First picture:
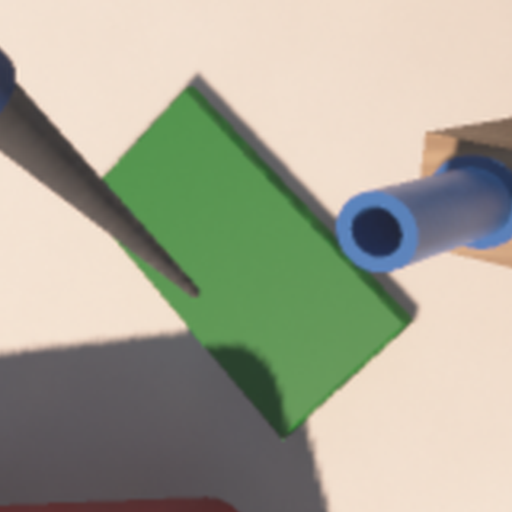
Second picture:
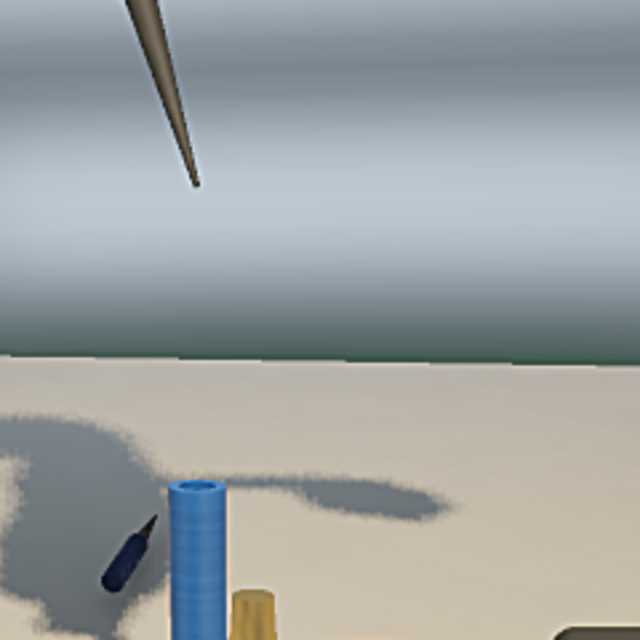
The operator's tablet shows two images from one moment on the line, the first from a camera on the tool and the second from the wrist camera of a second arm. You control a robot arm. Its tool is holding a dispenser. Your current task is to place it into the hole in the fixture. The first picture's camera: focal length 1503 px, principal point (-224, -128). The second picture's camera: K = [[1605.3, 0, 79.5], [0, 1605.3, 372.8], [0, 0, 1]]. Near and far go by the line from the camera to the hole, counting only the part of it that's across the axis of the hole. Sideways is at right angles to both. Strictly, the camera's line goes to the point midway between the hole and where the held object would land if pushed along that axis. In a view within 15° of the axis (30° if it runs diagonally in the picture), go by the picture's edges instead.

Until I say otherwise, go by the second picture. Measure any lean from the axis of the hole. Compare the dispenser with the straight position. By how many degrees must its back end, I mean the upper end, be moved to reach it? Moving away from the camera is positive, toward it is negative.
-28°

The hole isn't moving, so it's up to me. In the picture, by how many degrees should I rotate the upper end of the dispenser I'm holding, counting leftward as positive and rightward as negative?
-15°
